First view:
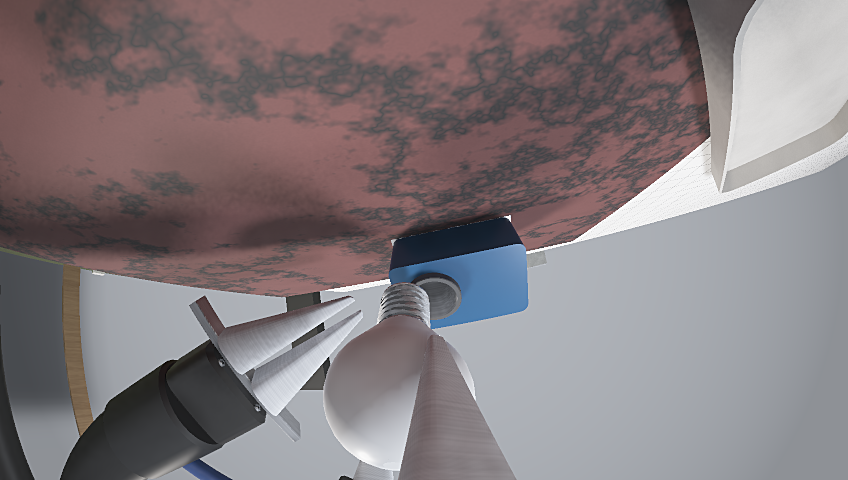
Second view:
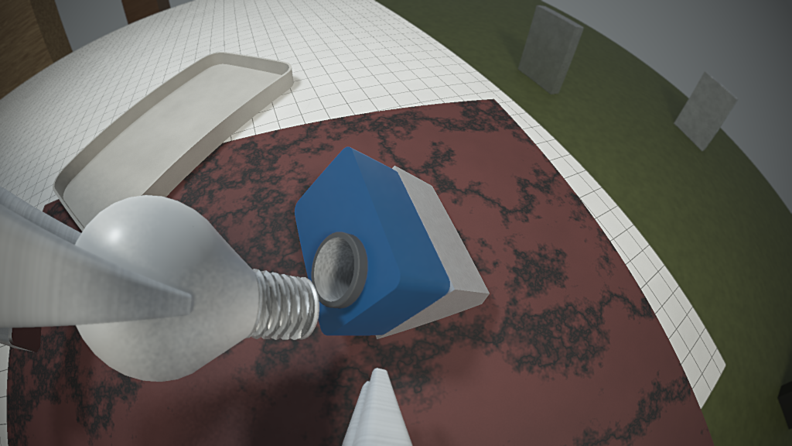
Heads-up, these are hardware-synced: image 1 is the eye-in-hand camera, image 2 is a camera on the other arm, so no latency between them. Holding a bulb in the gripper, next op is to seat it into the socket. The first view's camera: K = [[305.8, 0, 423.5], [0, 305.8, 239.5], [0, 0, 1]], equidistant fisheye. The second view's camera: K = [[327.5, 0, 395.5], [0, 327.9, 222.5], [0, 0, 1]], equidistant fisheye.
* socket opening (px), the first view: (433, 300)
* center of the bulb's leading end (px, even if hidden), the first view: (405, 300)
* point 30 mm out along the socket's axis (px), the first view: (435, 338)
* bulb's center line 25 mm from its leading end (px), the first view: (402, 334)
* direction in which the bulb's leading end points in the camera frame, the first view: [-0.01, -0.48, 0.88]
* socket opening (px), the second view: (332, 269)
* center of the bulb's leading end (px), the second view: (302, 308)
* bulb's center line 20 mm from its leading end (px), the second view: (258, 304)
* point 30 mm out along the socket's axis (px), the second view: (269, 257)
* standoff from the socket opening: 10.7 mm
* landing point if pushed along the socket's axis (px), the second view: (323, 310)
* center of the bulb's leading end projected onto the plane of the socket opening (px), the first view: (406, 287)
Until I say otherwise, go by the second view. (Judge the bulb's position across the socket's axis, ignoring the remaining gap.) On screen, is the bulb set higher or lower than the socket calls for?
lower
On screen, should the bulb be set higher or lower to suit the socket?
higher
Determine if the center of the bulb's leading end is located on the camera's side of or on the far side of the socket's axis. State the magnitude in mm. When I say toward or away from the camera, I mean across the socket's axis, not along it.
3.3 mm to the far side
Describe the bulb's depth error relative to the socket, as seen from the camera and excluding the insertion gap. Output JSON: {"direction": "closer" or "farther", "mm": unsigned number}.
{"direction": "farther", "mm": 3.3}
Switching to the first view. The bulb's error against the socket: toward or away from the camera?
Toward
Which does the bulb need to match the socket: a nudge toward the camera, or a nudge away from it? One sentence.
It needs a nudge away from the camera.
